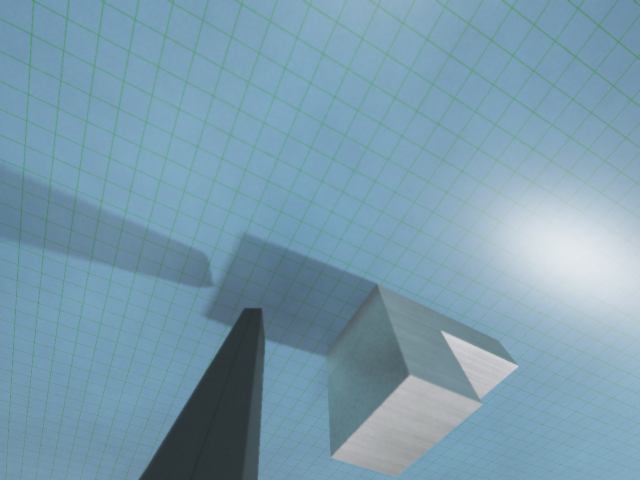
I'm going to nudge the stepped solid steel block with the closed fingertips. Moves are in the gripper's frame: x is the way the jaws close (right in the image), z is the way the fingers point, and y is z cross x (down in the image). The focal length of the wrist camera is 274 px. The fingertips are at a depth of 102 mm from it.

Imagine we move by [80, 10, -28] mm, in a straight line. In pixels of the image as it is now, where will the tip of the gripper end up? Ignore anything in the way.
[506, 413]

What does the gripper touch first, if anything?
The stepped solid steel block
